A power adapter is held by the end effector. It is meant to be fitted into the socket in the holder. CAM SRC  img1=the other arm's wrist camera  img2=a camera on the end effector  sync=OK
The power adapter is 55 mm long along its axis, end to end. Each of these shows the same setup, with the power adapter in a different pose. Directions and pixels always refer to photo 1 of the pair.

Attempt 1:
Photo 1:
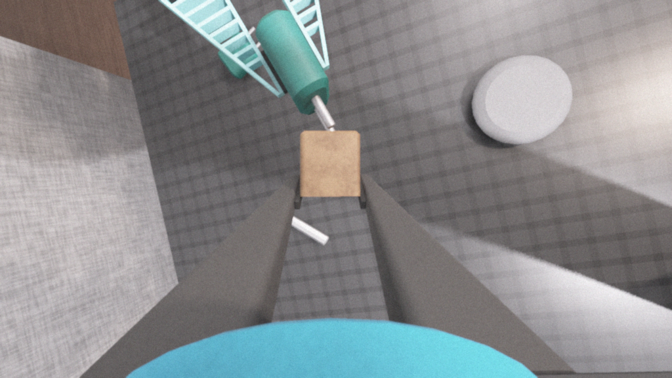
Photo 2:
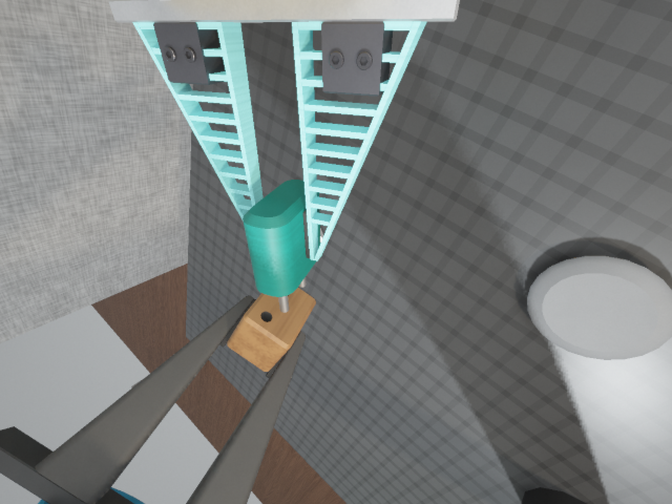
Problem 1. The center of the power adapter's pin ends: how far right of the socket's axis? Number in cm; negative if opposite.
0.54
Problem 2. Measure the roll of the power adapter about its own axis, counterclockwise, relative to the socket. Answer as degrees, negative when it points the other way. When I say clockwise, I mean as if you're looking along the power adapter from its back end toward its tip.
-1.5
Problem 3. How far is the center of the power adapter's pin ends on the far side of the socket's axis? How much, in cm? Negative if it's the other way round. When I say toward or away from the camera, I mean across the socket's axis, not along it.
0.59
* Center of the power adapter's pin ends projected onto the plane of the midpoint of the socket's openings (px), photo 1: (332, 139)

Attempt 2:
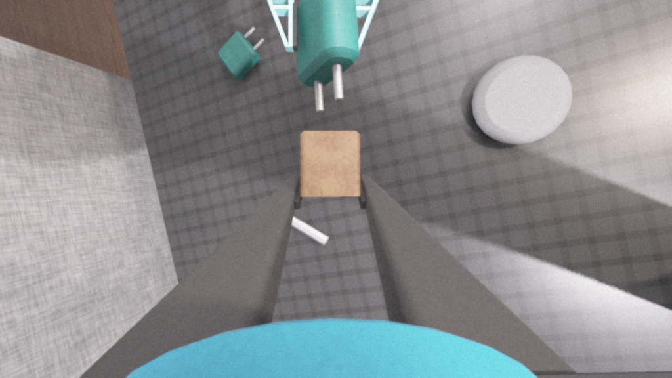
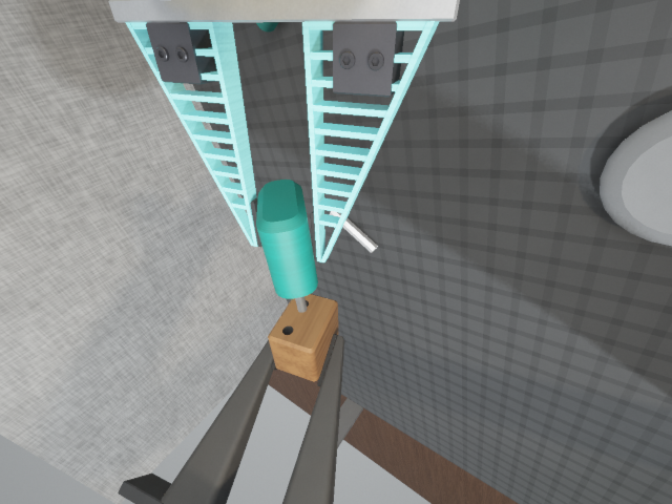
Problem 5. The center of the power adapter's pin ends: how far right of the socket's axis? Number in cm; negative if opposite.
0.38
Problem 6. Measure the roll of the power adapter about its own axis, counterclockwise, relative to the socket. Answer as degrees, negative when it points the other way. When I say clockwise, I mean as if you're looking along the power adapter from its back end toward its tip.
30.5
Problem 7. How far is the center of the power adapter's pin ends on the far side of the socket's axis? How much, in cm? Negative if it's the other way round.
0.17
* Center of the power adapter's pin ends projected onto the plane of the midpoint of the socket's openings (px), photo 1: (329, 138)

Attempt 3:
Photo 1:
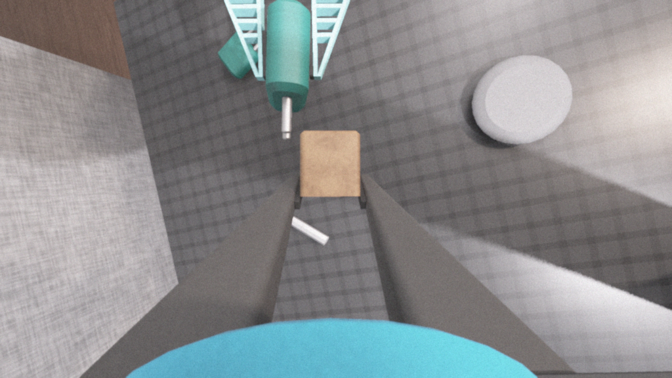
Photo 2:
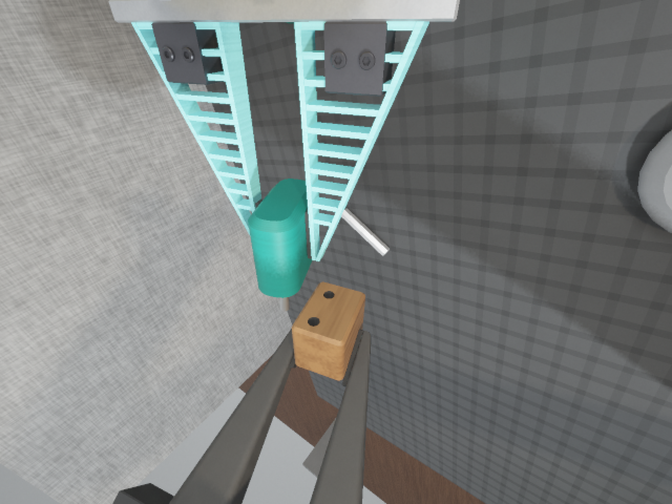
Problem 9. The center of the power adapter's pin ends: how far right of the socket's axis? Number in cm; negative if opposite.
-1.73
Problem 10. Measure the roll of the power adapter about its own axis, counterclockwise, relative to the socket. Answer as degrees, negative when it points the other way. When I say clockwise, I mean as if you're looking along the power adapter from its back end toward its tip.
9.3
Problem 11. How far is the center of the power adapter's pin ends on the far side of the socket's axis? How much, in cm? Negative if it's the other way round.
0.32
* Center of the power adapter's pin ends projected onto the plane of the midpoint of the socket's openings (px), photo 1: (286, 138)

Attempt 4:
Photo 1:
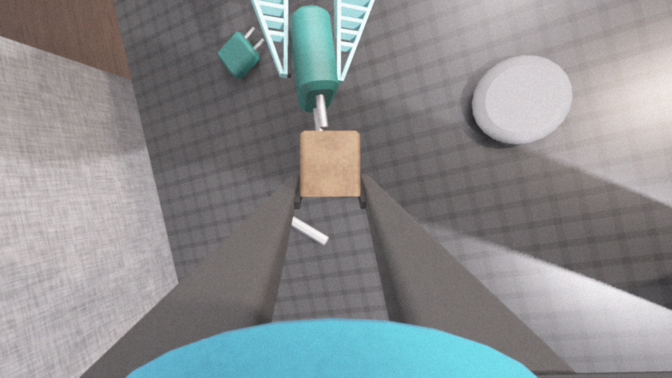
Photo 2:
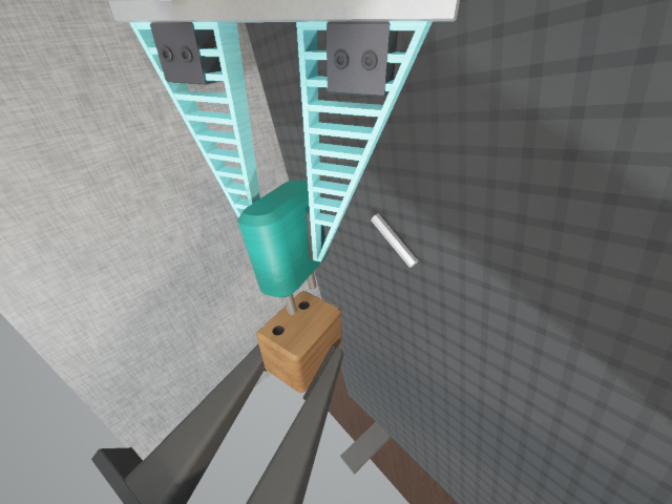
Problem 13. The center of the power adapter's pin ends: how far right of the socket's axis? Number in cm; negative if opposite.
0.03
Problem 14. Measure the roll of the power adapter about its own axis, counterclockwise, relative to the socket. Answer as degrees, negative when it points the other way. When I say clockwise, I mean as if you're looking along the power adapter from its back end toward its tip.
7.9
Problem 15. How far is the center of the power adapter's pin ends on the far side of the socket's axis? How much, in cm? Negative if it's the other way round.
0.94
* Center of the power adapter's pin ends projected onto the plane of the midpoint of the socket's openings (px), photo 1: (322, 140)
